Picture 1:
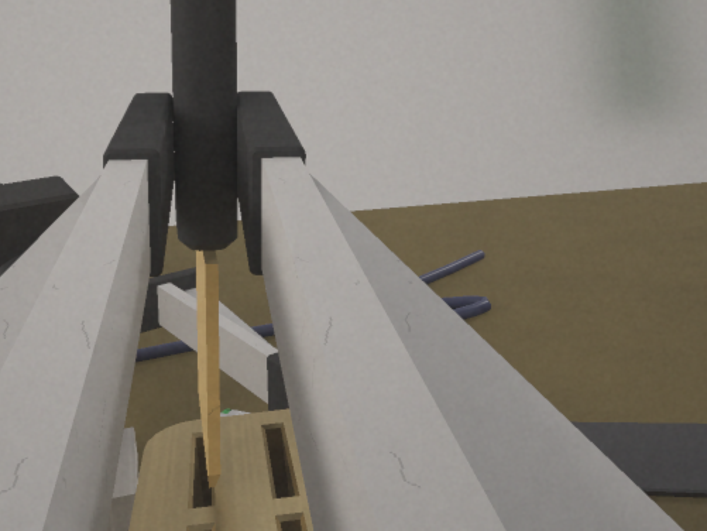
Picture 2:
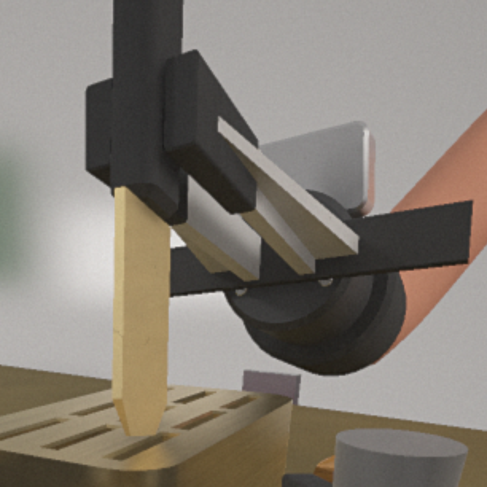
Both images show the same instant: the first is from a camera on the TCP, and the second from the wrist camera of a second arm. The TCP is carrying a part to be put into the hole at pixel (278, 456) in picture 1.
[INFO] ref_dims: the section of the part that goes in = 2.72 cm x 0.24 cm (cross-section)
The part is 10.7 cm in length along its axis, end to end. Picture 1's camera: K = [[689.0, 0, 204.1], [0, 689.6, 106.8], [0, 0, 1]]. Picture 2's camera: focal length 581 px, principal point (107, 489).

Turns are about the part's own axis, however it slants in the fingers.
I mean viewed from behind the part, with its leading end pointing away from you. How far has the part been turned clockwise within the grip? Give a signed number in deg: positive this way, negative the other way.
-4
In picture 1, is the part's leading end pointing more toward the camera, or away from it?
Away
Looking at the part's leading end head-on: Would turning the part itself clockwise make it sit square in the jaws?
No
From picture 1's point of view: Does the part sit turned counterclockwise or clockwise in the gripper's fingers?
Counterclockwise
